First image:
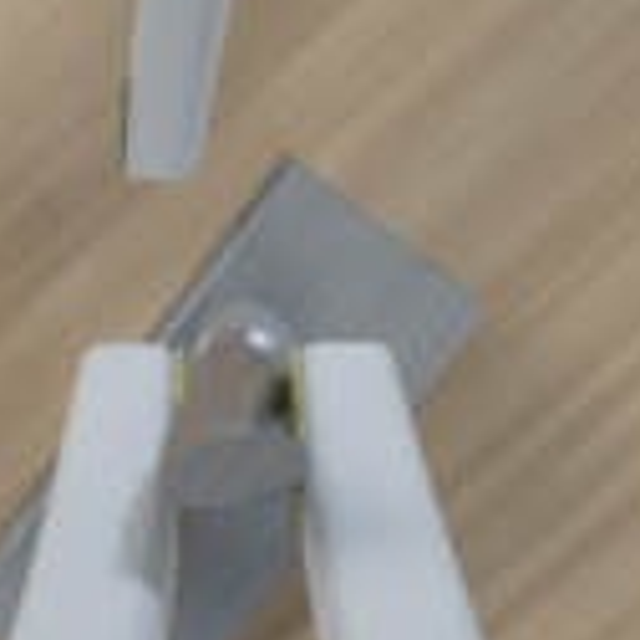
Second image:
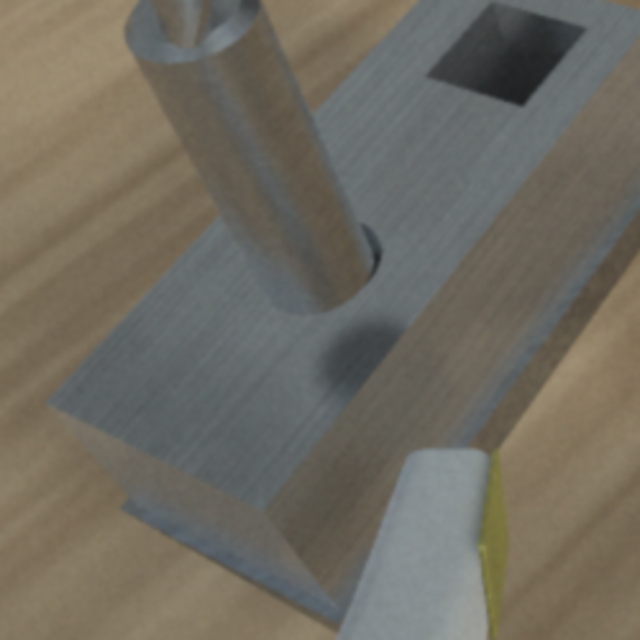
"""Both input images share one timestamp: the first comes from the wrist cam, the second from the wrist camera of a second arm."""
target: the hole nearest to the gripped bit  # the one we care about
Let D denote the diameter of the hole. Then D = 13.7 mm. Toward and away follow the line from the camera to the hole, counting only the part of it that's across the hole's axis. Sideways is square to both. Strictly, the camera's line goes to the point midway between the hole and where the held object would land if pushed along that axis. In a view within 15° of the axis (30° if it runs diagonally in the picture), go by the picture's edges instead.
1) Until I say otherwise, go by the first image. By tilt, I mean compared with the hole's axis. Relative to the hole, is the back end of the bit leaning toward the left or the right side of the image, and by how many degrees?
Toward the left side, 2.2 degrees
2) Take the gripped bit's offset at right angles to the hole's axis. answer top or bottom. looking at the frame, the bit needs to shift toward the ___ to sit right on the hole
bottom
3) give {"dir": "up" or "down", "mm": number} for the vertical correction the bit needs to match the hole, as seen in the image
{"dir": "down", "mm": 9.1}
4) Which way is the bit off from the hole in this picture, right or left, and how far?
Left, 2.2 mm
